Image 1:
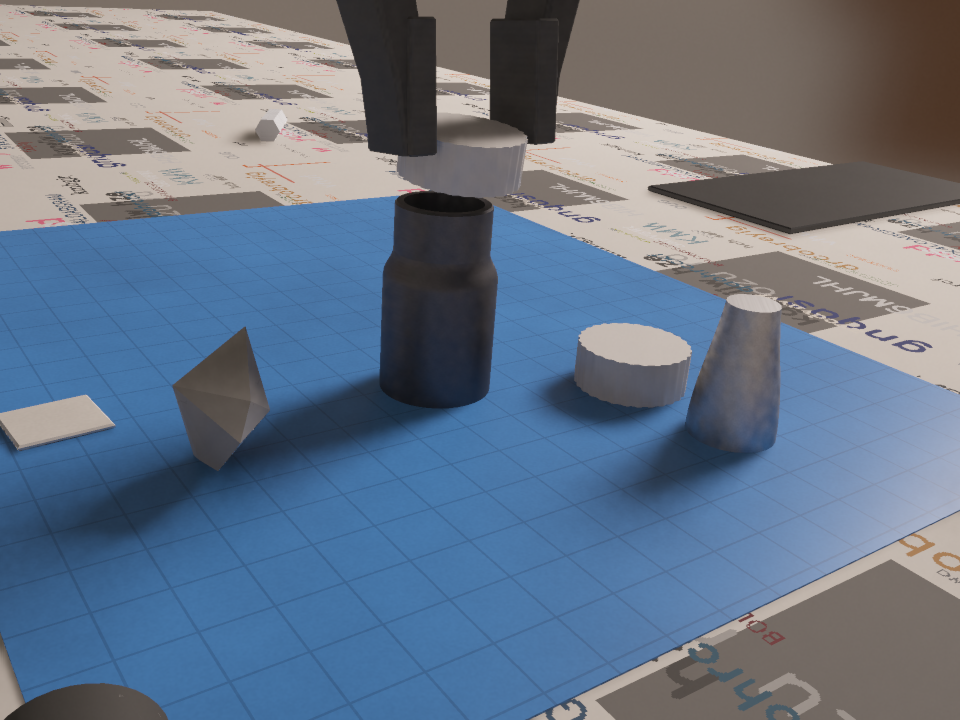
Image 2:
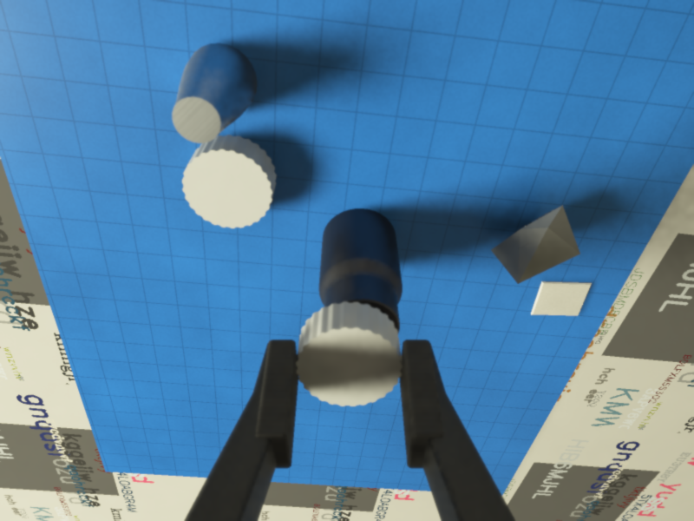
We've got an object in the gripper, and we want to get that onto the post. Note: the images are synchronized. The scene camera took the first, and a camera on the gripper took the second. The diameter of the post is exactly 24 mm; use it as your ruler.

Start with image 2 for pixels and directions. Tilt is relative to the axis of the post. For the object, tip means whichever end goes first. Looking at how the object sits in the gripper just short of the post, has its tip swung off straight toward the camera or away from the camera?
Its tip has swung 6.0° away from the camera.
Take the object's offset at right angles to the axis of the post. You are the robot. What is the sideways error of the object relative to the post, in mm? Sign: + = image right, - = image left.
-3.9 mm
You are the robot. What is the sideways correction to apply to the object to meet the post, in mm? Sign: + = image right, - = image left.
+3.9 mm
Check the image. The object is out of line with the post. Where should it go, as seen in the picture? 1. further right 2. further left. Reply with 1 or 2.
1
